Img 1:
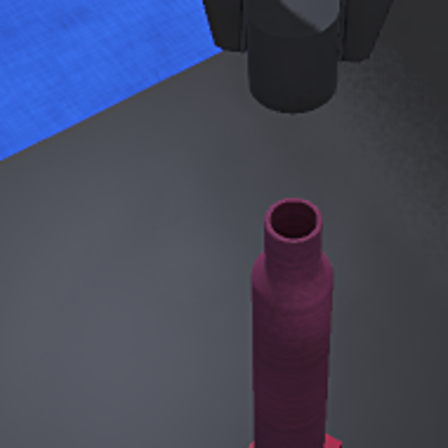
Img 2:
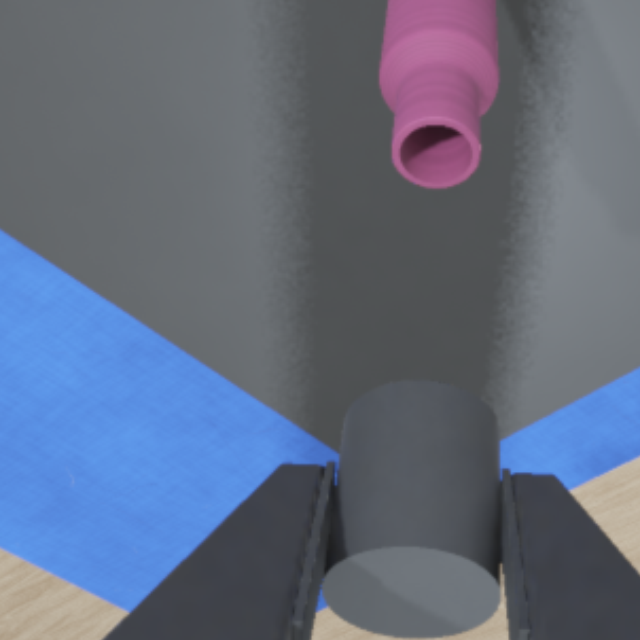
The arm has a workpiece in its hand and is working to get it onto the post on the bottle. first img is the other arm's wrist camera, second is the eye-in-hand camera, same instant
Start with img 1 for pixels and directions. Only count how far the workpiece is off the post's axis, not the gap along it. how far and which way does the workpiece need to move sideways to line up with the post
0.7 mm right
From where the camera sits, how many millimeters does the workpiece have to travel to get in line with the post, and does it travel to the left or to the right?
0.7 mm, to the right
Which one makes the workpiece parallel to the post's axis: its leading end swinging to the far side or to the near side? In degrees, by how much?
Near side, 1°
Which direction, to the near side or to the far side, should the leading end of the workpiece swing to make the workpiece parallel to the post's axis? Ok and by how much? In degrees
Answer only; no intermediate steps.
Near side, 1°
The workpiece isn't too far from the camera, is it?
No, it isn't.
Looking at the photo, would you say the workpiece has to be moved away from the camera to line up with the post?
Yes
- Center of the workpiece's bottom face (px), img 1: (293, 81)
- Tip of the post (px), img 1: (293, 219)
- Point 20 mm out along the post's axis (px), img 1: (294, 160)
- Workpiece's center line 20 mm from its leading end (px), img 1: (292, 7)
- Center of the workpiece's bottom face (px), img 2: (422, 428)
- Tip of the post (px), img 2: (436, 154)
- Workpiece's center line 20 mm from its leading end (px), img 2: (411, 590)
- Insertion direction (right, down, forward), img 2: [0.01, -0.63, 0.78]
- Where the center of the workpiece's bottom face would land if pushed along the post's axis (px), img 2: (432, 175)
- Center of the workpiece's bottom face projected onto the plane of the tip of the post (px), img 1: (290, 233)
